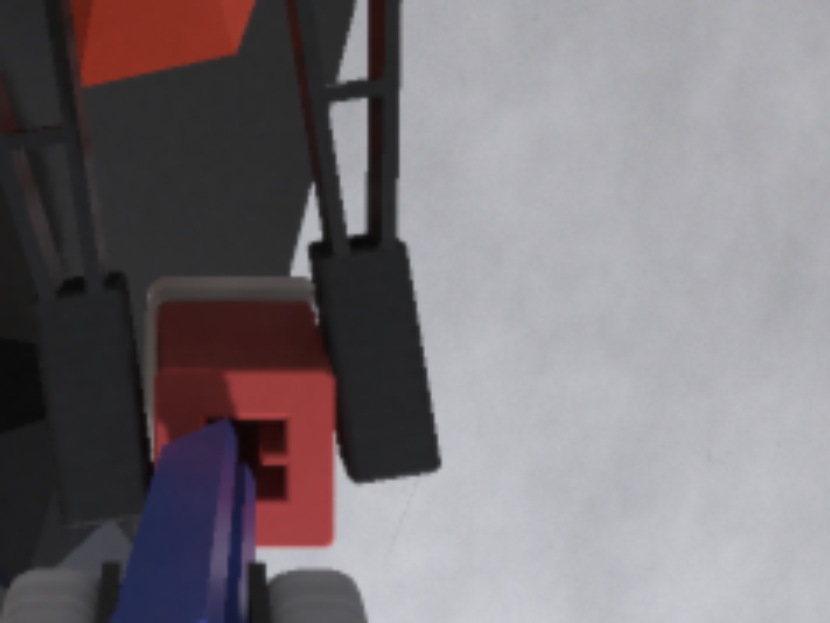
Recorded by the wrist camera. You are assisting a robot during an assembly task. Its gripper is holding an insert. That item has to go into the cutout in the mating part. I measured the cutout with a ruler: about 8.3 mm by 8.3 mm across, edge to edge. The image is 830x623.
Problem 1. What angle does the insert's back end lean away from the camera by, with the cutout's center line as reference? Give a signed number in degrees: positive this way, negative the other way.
-6
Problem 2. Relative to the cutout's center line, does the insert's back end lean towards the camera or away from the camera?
Towards
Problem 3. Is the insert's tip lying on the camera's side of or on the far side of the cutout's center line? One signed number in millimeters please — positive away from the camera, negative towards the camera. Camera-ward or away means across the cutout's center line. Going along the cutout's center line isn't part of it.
-0.3
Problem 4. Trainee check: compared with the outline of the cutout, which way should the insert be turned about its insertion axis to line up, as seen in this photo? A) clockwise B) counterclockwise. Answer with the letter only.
A
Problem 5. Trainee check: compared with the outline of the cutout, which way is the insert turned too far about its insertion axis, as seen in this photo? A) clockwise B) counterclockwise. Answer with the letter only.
B
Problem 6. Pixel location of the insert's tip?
(209, 465)
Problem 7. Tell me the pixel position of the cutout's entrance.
(244, 459)
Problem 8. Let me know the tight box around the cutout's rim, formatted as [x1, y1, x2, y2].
[204, 418, 285, 499]
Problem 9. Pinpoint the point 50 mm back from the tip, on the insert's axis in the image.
(191, 583)
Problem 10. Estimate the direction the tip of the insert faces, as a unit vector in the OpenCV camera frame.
[0.04, 0.11, 0.99]
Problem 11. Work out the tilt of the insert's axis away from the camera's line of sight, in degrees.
10 degrees
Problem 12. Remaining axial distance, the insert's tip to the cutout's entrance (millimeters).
2.2 mm
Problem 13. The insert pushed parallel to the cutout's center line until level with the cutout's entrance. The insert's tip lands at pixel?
(208, 459)
